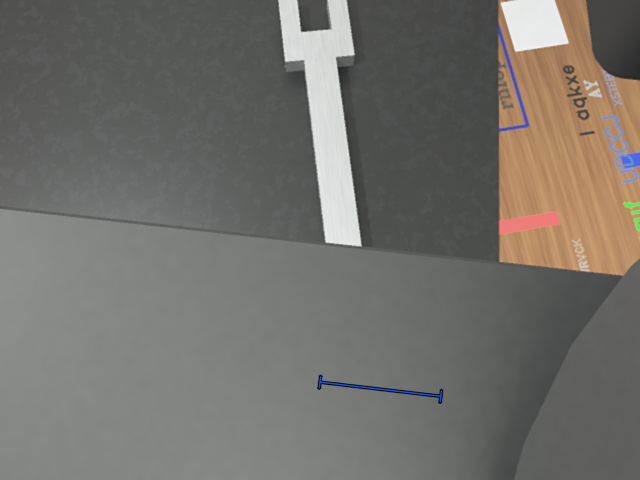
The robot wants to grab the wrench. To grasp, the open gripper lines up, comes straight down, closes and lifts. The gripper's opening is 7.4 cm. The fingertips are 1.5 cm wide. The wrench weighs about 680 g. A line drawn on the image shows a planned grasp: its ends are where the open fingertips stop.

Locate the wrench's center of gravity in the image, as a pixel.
(331, 154)

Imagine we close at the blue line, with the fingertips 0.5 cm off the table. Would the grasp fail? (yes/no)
yes
